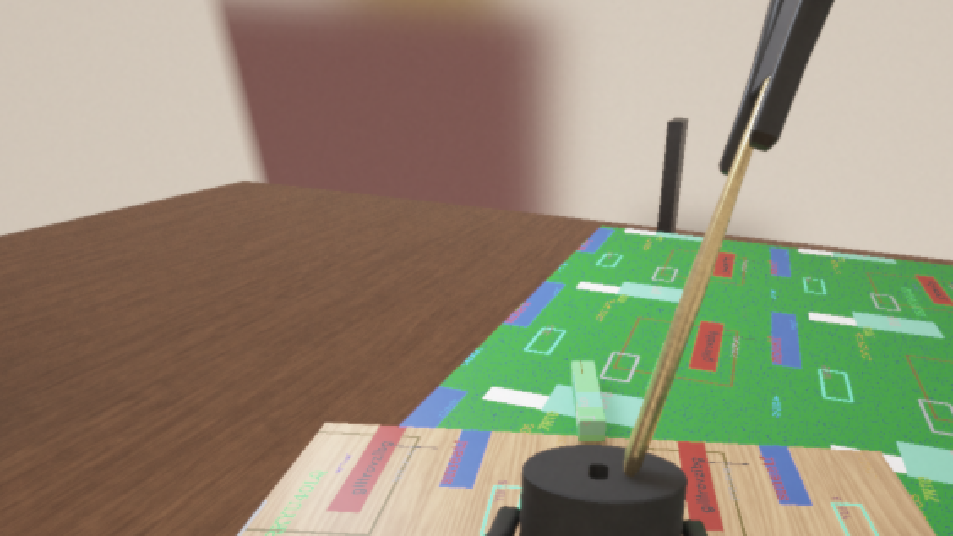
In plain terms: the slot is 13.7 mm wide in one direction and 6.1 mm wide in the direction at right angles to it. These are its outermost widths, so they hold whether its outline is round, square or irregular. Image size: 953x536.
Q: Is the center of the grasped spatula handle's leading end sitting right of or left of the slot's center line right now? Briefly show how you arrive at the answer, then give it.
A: Leading end at (628, 472), slot at (598, 471)
Gap along the axis ≈ 0.8 mm
Pushed straight in, it lands at (628, 474)
Its miss has a component of 29.6 px right
Scale that way ≈ 3.37 px/mm
Offset = 29.6 / 3.37 = 8.8 mm
Final answer: right
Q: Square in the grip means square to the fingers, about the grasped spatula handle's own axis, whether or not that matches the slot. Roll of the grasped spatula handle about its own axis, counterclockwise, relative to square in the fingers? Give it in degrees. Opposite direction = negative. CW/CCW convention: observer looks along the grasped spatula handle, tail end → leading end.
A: 2
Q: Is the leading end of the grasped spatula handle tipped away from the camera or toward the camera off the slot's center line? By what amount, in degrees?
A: toward, 1°
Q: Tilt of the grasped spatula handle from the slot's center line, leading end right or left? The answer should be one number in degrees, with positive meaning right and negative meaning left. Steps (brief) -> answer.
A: Leading end at (628, 472)
50 mm back along its center line: (687, 309)
If it were straight, that would be at (643, 300)
The difference has a component of 44.8 px right
At about 3.64 px/mm, that's 44.8 / 3.64 = 12.3 mm
Its tail end leans asin(12.3 / 50) = 14° that way, so its leading end points left
Final answer: -14
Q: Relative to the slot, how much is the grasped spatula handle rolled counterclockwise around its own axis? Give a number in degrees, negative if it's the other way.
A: 2
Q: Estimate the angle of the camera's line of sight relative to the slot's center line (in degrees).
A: 70°
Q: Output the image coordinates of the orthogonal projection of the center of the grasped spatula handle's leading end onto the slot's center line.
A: (598, 468)
